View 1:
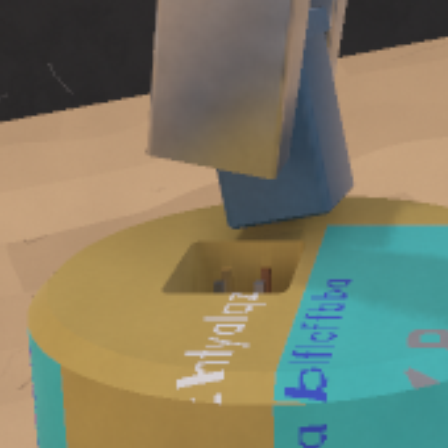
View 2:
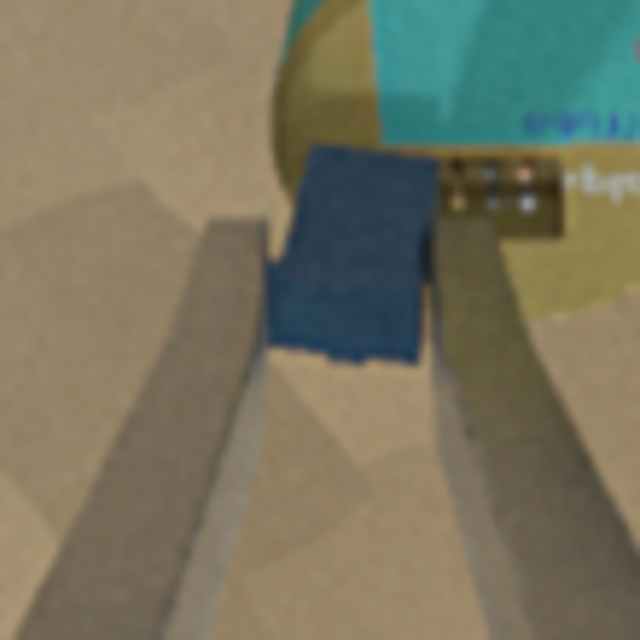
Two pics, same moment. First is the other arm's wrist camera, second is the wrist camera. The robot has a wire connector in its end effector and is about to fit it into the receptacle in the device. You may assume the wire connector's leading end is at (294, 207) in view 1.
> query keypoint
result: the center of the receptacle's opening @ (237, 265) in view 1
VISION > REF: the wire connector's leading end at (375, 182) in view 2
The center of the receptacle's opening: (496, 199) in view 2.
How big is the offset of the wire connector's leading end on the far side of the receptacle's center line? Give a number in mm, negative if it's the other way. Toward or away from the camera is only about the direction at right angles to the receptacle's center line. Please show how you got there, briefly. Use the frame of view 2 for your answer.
View 2: leading end at (375, 182), receptacle at (496, 199)
View 1: leading end at (294, 207), receptacle at (237, 265)
Let g be the gap along the axis, d the offset away from view 2's camera, and s the offset to the right in view 2
s ≈ -10.3 mm
In view 2 it looks -0.8 mm out along the axis: 0.59 g + 0.81 d + 0.03 s = -0.8
In view 1 it looks 4.4 mm out along the axis: 0.94 g + 0.11 d - 0.32 s = 4.4
Solving: g = 1.4 mm, d = -1.6 mm
=> -1.6

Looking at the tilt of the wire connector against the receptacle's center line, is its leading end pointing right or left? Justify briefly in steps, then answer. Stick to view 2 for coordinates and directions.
Leading end at (375, 182)
10 mm back along its center line: (354, 270)
If it were straight, that would be at (365, 254)
The difference has a component of 10.0 px left
At about 12.29 px/mm, that's 10.0 / 12.29 = 0.8 mm
Its rear end leans asin(0.8 / 10) = 5° that way, so its leading end points right
=> right

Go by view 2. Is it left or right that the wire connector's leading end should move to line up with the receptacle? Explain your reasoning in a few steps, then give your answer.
Leading end at (375, 182), receptacle at (496, 199)
Gap along the axis ≈ 1.3 mm
Pushed straight in, it lands at (377, 173)
Its miss has a component of 121.6 px left
Scale that way ≈ 11.76 px/mm
Offset = 121.6 / 11.76 = 10.3 mm
=> right

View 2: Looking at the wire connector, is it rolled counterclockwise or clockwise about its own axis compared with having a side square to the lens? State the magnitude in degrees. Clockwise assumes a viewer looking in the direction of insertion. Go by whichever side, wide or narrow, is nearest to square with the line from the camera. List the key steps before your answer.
Across its leading end, its midline runs from (311, 175) to (440, 189)
Square to the camera, that would run from (312, 167) to (439, 197)
So it's rolled about 11° counterclockwise
=> counterclockwise, 11 deg

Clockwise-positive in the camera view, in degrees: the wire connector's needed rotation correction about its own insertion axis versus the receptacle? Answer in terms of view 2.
-4°

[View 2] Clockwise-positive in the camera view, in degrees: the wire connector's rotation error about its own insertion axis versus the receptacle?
4°

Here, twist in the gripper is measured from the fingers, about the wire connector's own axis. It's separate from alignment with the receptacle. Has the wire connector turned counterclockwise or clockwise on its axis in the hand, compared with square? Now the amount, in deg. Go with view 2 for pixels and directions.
counterclockwise, 2 deg

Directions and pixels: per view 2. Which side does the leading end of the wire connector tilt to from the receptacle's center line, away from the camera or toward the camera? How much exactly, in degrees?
toward, 11 deg
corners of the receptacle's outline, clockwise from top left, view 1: (193, 240), (307, 240), (286, 294), (158, 294)
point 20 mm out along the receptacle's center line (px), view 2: (486, 350)
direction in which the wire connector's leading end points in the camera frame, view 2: [0.18, -0.70, 0.69]
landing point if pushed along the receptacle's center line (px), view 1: (294, 223)

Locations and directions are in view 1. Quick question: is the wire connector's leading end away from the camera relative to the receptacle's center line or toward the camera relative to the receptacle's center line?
away

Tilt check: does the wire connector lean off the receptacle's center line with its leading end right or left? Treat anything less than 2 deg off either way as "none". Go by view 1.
right

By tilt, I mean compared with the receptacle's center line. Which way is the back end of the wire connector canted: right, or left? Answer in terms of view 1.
It's canted left.
